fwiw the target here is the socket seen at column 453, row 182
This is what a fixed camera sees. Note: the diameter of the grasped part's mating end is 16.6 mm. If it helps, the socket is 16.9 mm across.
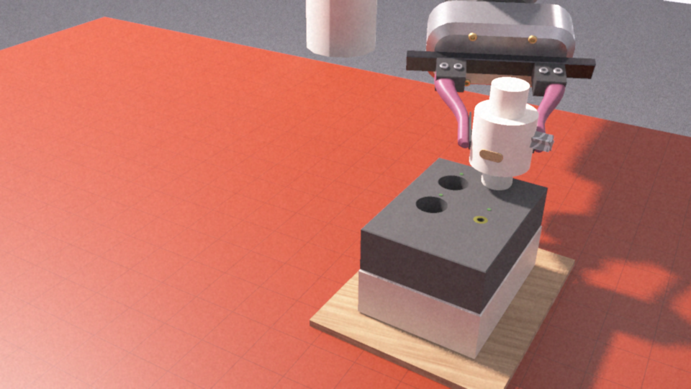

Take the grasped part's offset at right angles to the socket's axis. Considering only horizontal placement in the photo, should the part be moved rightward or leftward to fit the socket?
It should be moved leftward.
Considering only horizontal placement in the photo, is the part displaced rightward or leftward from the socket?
It's displaced rightward.
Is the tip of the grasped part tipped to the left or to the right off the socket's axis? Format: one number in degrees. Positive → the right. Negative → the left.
0
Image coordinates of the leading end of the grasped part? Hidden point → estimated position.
(496, 182)
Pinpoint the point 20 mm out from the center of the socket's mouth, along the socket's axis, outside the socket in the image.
(456, 150)
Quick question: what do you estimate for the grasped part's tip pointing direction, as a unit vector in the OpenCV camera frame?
[-0.01, 0.85, 0.52]
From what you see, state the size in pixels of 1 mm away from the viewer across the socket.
0.9
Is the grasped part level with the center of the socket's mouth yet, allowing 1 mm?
Yes
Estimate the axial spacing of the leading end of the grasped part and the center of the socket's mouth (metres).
0.000
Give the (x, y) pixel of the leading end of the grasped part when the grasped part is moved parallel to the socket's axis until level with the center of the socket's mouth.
(496, 183)
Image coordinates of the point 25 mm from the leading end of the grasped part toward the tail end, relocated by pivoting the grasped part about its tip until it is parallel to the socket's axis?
(502, 142)
